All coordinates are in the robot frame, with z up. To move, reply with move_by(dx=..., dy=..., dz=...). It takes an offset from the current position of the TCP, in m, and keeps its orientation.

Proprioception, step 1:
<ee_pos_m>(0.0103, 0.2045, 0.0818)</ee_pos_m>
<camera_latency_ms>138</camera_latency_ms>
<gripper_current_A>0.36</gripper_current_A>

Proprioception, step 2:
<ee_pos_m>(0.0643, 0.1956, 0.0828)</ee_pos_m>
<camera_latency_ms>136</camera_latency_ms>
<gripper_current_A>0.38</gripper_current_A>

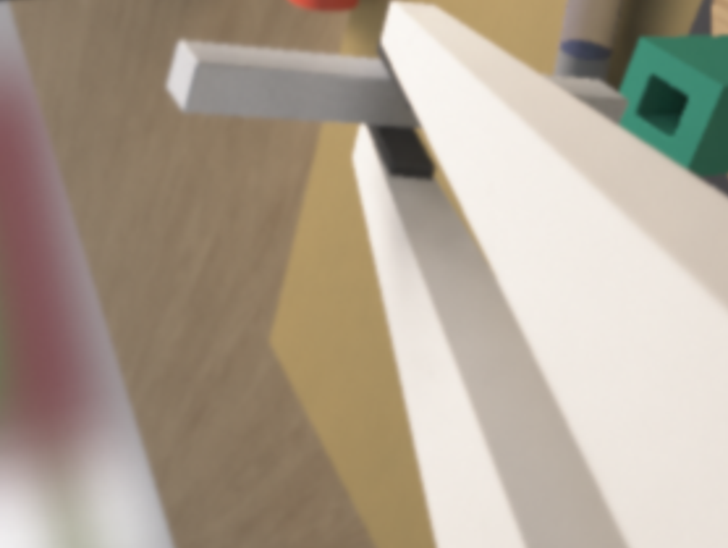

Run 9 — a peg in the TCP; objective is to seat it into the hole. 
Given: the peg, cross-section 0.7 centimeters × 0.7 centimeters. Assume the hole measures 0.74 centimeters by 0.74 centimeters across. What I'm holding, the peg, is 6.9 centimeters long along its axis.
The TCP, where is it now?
(0.0643, 0.1956, 0.0828)
